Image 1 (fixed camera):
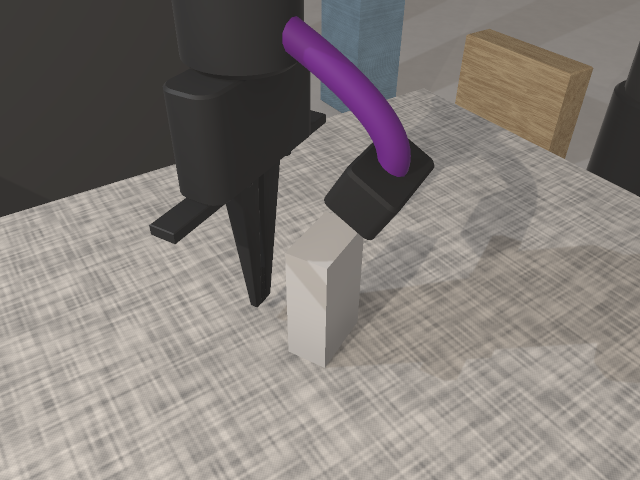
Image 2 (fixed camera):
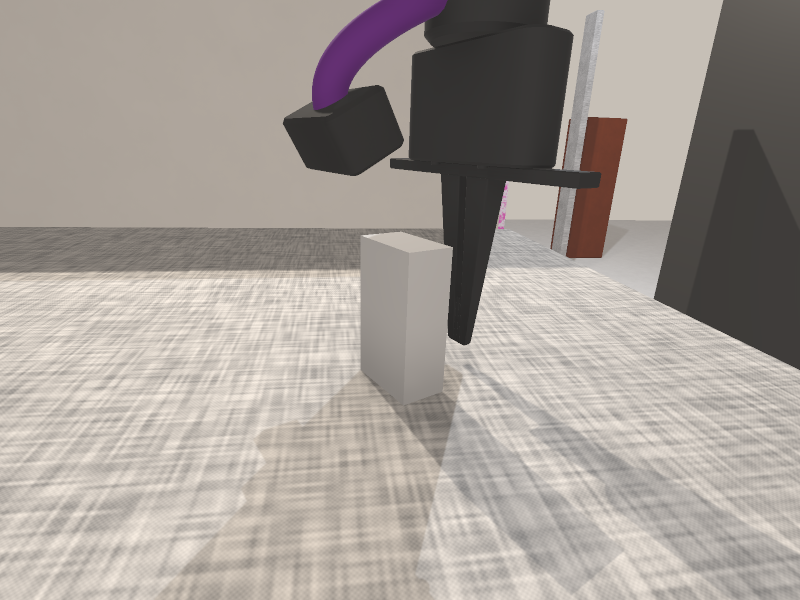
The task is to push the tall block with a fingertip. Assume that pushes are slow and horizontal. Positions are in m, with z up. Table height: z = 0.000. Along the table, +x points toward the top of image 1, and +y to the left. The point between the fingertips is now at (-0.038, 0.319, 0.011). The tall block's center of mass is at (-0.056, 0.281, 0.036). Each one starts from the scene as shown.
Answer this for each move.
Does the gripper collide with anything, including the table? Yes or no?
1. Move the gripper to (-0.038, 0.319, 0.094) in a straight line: No
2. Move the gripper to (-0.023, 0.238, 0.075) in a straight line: Yes
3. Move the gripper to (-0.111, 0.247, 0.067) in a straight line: Yes
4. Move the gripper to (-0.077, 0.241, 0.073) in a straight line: Yes
